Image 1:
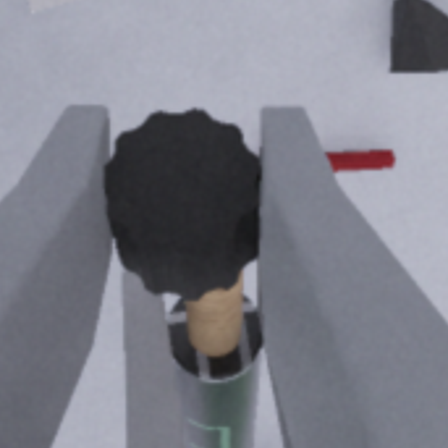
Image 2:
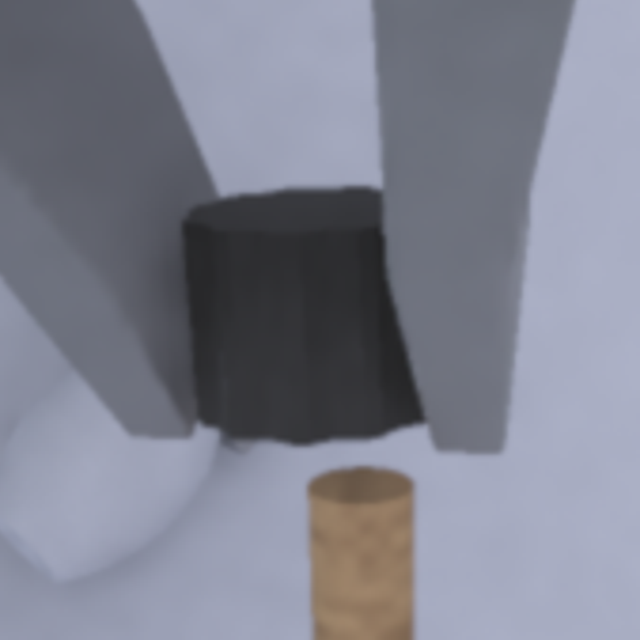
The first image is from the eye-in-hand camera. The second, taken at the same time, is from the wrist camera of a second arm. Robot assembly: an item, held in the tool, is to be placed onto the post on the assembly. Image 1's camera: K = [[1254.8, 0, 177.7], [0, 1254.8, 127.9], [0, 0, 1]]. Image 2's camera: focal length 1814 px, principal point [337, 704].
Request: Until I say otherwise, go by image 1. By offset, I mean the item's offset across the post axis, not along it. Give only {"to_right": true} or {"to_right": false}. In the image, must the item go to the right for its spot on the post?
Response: {"to_right": true}

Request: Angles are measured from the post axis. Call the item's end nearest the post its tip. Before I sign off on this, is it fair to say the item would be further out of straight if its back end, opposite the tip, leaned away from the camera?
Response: Yes

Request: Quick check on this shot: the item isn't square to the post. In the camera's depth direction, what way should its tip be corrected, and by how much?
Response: Away from the camera, 2°

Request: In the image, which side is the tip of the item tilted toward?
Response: Right

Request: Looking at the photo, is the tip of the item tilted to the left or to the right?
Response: To the right.

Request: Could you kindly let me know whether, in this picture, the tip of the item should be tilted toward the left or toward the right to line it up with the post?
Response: The tip should be tilted toward the left.
